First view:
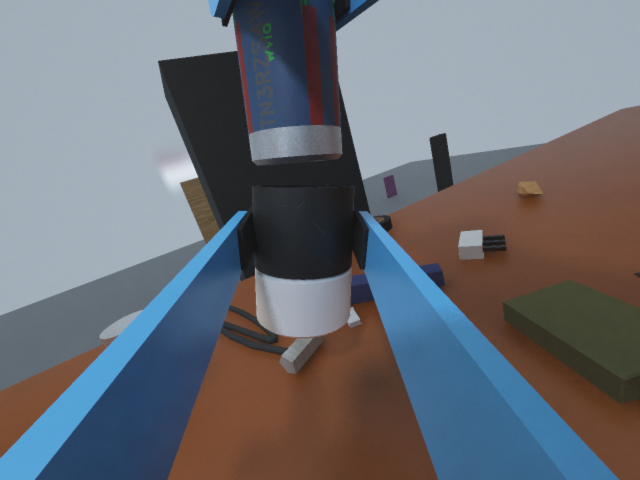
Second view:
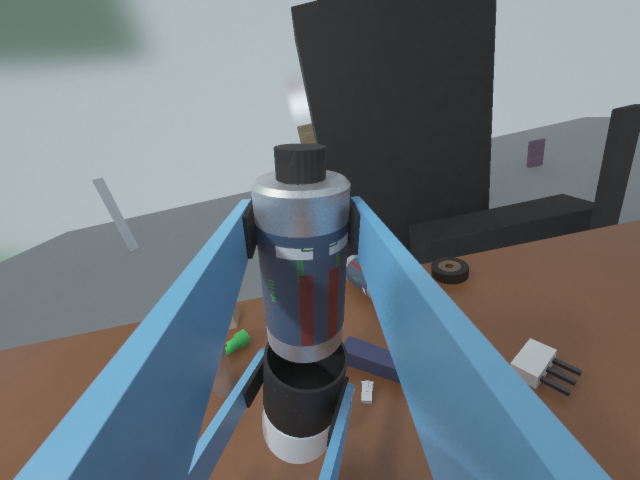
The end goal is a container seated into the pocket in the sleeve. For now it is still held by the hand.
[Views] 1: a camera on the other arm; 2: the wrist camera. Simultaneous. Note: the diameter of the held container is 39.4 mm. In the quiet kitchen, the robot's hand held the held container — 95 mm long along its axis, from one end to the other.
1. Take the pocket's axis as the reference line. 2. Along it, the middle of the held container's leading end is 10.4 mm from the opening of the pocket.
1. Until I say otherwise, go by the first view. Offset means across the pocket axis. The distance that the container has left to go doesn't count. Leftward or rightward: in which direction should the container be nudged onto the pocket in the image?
Rightward
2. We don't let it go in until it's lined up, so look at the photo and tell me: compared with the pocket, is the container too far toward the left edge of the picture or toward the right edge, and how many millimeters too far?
Toward the left edge, 2 mm
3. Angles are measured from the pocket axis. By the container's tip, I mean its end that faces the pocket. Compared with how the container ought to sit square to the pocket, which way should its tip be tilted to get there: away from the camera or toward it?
Toward it
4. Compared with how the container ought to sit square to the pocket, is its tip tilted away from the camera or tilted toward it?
Away from the camera
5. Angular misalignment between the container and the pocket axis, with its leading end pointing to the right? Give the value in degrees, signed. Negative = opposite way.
5
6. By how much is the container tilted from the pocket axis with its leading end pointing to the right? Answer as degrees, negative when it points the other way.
5
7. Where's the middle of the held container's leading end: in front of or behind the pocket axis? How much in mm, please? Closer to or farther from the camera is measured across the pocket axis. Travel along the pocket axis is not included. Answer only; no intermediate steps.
3 mm behind
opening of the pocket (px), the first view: (303,186)
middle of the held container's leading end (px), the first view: (298,162)
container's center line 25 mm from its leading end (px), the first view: (292,101)
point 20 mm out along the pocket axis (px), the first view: (303,138)
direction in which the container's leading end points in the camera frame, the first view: [0.08, 0.97, 0.25]
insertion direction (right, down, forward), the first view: [-0.01, 0.98, 0.19]
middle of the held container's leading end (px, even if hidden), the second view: (305,333)
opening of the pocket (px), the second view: (306,353)
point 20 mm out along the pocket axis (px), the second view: (309,324)
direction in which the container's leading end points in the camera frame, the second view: [0.00, 0.90, 0.43]
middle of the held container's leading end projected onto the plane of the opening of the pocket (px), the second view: (304,347)
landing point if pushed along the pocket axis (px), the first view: (298,186)
